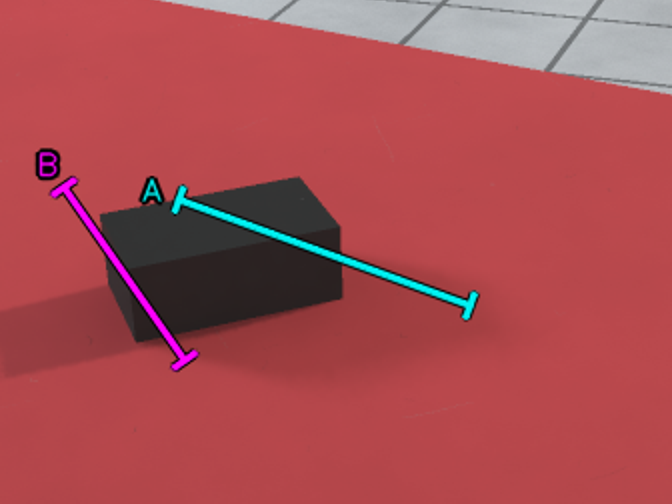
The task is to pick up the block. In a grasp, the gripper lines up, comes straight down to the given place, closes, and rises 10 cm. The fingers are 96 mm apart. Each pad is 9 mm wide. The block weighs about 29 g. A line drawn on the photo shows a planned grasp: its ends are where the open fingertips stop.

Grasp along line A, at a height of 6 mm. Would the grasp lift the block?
No
